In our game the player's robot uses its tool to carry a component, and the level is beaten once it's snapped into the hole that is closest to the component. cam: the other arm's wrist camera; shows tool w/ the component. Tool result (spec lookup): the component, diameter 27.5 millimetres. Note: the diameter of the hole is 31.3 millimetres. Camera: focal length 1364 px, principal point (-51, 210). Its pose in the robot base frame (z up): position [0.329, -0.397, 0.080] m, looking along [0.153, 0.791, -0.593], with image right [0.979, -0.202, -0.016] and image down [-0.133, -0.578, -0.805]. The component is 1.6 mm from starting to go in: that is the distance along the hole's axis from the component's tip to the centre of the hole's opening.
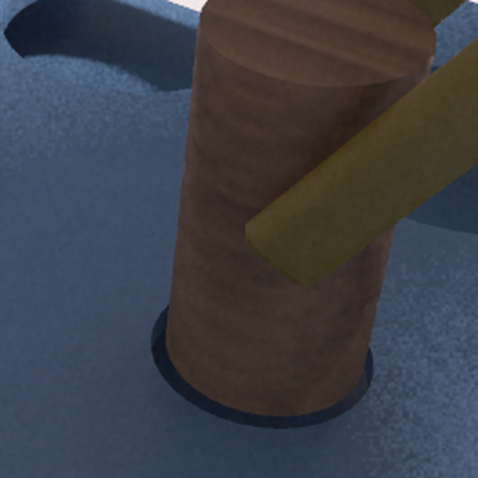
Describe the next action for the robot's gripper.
It's lined up and straight, so push it straight in.
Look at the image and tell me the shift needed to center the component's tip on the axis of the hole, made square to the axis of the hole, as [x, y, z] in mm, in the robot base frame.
[0.1, 1.0, 0.0]
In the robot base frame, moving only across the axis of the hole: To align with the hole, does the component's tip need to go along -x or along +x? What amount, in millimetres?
0.1 mm +x
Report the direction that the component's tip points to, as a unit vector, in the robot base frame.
[0.00, 0.01, -1.00]
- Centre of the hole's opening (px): (260, 349)
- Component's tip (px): (263, 346)
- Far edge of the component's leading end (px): (273, 286)
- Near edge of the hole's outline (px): (248, 425)
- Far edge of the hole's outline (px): (271, 283)
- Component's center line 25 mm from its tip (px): (287, 204)
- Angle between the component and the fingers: 38°
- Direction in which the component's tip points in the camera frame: [0.02, 0.80, 0.60]
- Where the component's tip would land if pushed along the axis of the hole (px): (262, 354)
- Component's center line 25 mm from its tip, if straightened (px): (286, 203)
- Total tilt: 0°
